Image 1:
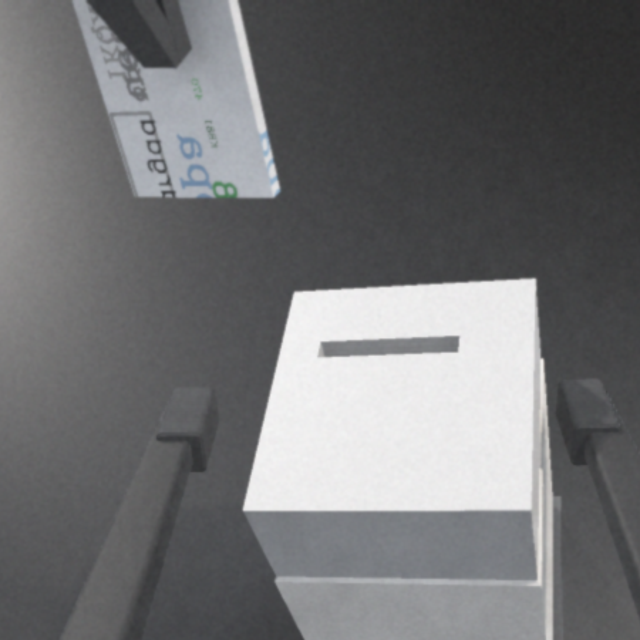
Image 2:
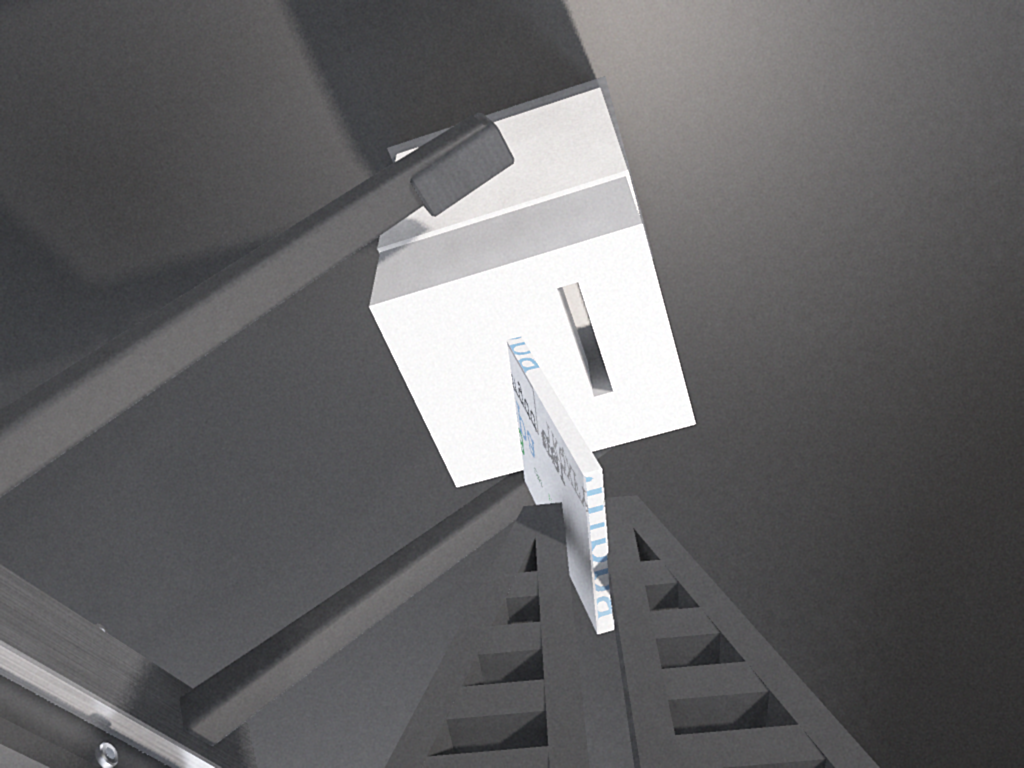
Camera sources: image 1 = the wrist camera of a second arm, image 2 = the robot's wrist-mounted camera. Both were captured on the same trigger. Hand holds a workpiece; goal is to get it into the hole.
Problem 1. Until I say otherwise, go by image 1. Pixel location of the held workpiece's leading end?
[205, 195]
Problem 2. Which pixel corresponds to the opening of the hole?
[387, 346]
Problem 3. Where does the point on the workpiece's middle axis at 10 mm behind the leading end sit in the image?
[187, 129]
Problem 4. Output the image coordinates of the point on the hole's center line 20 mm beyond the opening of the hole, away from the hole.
[367, 264]
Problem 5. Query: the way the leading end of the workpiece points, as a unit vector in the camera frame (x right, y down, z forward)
[0.16, 0.80, 0.58]
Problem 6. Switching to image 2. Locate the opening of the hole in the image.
[586, 342]
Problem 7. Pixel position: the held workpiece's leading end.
[522, 411]
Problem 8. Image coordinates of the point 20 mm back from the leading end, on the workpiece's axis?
[566, 494]
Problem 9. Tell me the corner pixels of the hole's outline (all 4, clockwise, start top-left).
[556, 288], [578, 281], [614, 391], [593, 397]
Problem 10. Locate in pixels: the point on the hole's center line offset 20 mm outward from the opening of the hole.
[597, 405]
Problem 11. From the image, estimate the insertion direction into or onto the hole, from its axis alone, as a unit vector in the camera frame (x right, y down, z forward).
[-0.03, -0.58, 0.82]
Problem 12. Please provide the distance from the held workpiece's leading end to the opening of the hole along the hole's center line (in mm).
43
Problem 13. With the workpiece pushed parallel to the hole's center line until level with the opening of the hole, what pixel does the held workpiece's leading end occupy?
[514, 268]
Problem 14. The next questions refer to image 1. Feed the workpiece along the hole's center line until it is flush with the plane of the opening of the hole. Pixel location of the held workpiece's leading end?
[278, 383]
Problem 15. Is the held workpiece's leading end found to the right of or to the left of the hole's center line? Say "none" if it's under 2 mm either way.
left
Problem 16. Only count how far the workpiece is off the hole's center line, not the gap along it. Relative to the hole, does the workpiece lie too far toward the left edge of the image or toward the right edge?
It lies too far toward the left edge.
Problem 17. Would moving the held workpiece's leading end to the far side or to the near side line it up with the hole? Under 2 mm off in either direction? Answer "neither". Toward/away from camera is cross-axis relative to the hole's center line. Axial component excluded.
neither
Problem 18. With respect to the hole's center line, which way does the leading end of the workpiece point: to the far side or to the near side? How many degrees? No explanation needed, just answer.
14° to the near side
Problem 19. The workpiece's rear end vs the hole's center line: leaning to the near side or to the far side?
far side
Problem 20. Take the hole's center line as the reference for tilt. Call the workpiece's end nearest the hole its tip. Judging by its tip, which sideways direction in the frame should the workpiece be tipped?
Right
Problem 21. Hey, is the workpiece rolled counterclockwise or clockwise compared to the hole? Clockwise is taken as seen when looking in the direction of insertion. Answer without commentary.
clockwise
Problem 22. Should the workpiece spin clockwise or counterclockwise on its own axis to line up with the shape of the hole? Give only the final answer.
counterclockwise
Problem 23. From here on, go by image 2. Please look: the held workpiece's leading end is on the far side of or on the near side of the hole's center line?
near side
